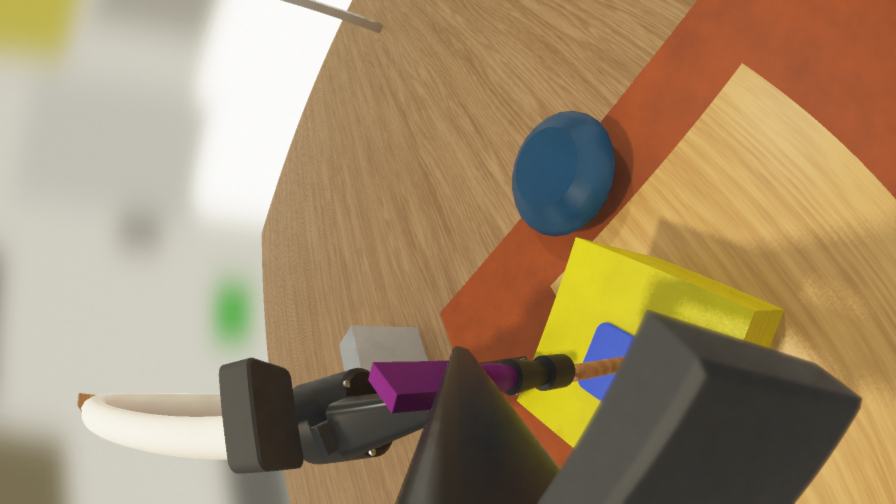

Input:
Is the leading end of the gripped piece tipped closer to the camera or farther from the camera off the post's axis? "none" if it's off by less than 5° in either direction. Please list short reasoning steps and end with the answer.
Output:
If it were straight, the gripped piece would be seen about 39° from end-on
It's seen about 38° from end-on
Its rear end leans 39 - 38 = 1° closer to the camera, so its leading end points farther from the camera
Answer: none
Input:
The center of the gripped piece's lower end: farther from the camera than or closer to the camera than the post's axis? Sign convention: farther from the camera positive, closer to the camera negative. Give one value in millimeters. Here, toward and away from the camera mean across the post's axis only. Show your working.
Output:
Leading end at (562, 370), post at (571, 373)
Gap along the axis ≈ 11.3 mm
Pushed straight on, it lands at (579, 368)
Its miss has a component of 8.1 px closer to the camera
Scale that way ≈ 1.93 px/mm
Offset = 8.1 / 1.93 = 4.2 mm
Answer: -4.2
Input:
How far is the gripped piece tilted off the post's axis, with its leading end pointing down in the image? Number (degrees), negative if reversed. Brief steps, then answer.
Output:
Leading end at (562, 370)
50 mm back along its center line: (460, 381)
If it were straight, that would be at (460, 383)
The difference has a component of 1.3 px up in the image
At about 3.21 px/mm, that's 1.3 / 3.21 = 0.4 mm
Its rear end leans asin(0.4 / 50) = 0° that way
Answer: 0
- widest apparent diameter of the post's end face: 15 px
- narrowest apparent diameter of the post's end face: 12 px
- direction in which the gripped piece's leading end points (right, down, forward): [0.81, 0.13, 0.58]
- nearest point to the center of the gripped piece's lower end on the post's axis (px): (554, 376)
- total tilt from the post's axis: 1°
